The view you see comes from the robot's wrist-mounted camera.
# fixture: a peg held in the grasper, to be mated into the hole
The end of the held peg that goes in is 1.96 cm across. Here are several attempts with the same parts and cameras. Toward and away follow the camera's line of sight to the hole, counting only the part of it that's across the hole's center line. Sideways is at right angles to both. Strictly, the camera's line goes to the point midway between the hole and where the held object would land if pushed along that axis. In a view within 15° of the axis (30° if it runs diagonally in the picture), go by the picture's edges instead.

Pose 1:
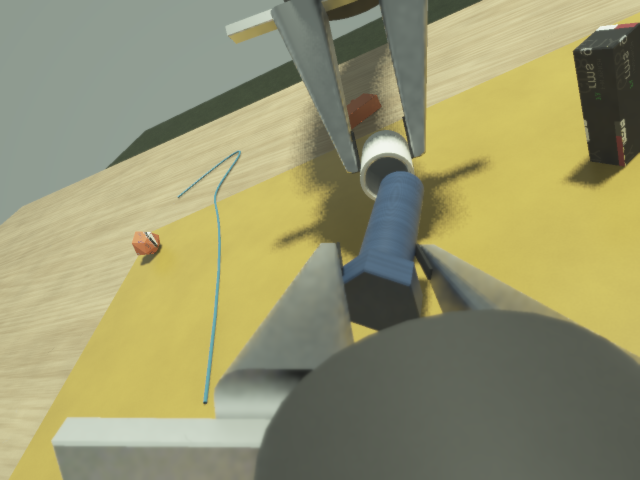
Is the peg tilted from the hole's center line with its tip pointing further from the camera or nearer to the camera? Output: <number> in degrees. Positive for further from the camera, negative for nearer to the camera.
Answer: -7
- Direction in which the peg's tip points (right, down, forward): [0.27, -0.61, 0.75]

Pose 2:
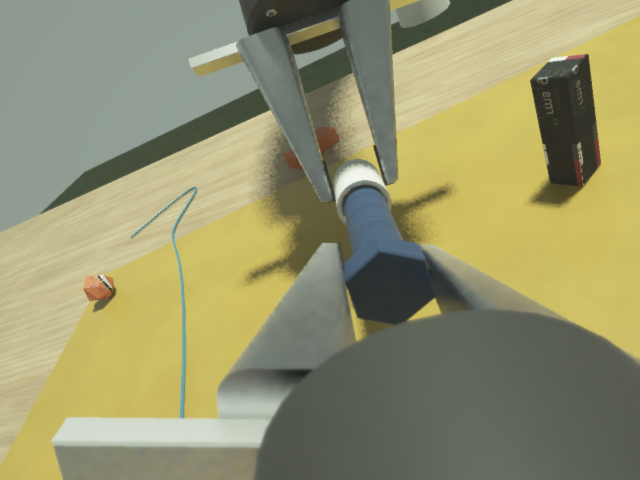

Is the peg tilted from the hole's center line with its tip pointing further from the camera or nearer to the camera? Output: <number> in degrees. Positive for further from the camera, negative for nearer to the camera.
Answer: 0
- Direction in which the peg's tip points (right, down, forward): [-0.01, -0.43, 0.90]

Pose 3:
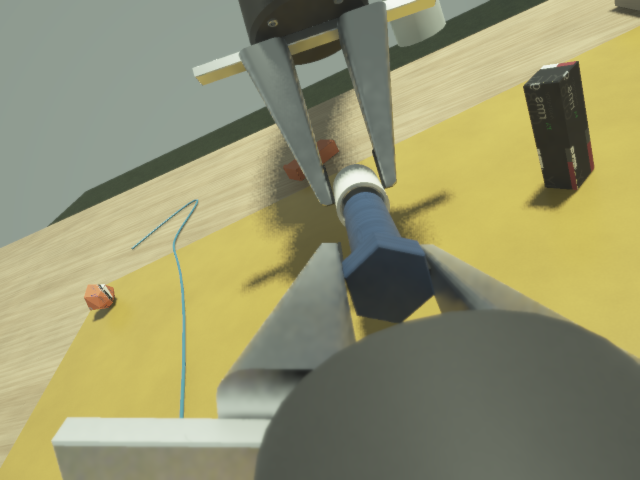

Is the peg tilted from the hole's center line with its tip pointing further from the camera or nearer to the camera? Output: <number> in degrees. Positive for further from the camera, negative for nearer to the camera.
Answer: 0
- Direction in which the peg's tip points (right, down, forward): [-0.01, -0.38, 0.92]

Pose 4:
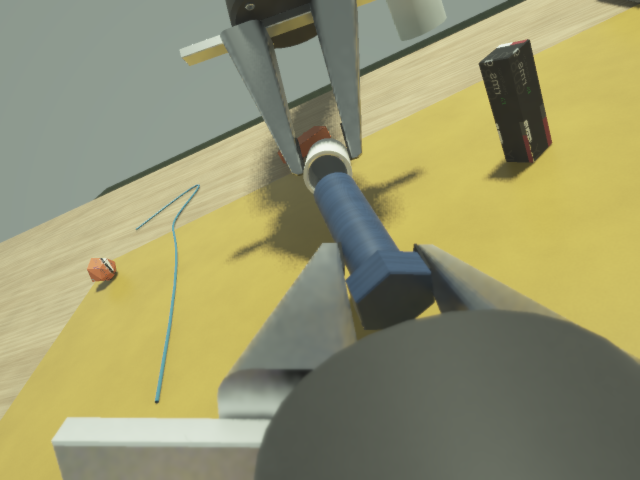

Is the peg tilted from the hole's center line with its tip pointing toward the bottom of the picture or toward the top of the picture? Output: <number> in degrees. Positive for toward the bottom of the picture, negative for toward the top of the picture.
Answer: -15
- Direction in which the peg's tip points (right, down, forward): [-0.25, -0.59, 0.77]

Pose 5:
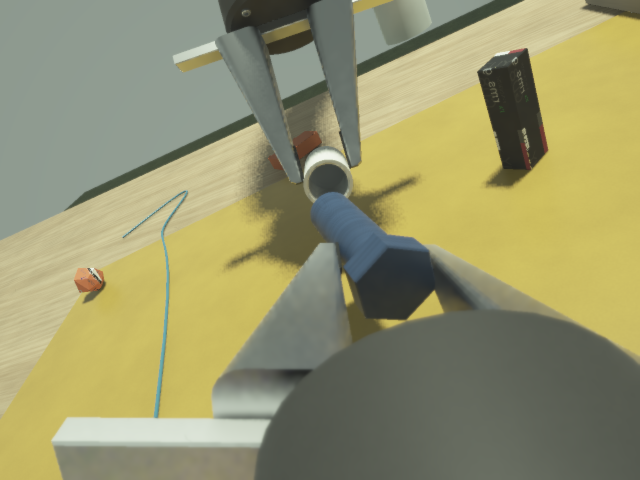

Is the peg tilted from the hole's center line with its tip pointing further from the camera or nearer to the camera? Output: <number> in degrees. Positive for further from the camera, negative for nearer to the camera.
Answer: -3
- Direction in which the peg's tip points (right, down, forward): [-0.27, -0.38, 0.89]

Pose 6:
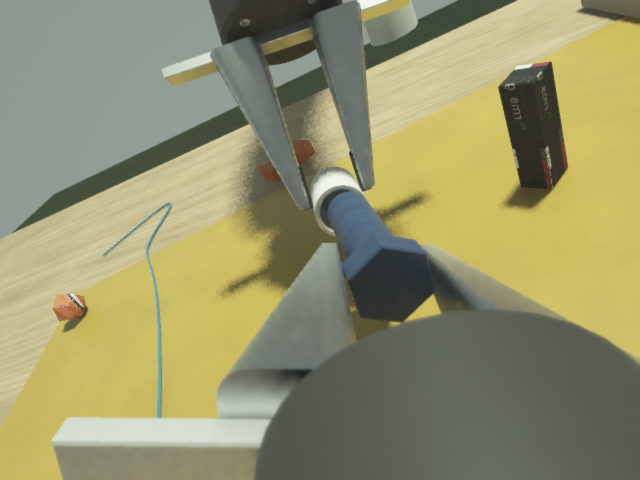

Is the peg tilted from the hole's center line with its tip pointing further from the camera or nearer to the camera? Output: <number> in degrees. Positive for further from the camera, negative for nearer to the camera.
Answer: -1
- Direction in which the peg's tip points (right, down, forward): [-0.13, -0.39, 0.91]

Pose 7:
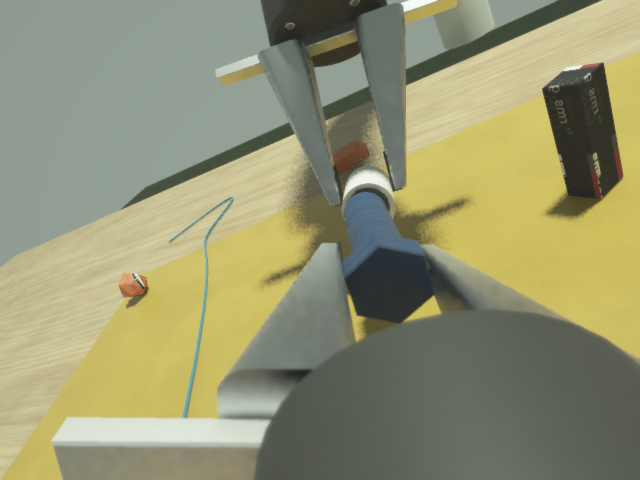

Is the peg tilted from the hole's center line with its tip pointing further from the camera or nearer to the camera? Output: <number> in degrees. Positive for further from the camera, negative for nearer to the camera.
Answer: -1
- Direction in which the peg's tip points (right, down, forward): [-0.01, -0.38, 0.92]

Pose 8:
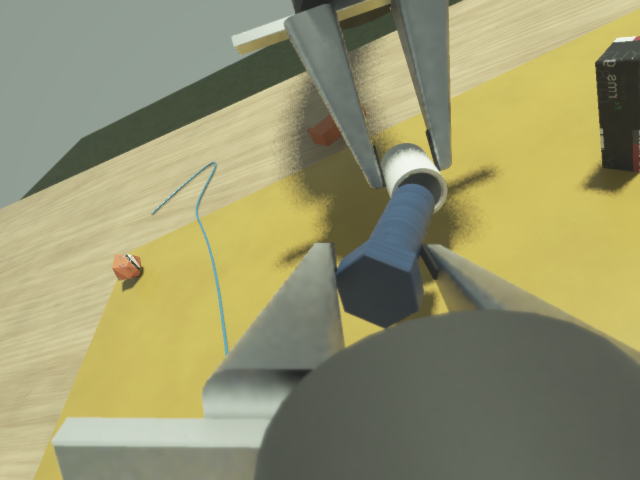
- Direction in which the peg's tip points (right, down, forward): [0.35, -0.47, 0.81]
